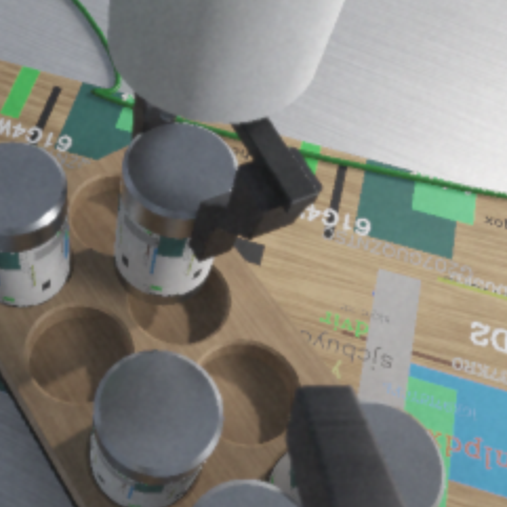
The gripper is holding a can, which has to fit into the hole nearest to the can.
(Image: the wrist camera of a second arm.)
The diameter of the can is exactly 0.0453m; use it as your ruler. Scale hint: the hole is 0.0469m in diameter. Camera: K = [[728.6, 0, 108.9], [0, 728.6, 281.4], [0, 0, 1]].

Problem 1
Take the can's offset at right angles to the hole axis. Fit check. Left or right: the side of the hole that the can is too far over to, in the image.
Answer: Left
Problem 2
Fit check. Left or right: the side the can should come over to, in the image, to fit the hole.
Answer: Right
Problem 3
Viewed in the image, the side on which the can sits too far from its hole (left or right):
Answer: Left
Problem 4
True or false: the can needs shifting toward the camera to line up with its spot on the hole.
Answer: True
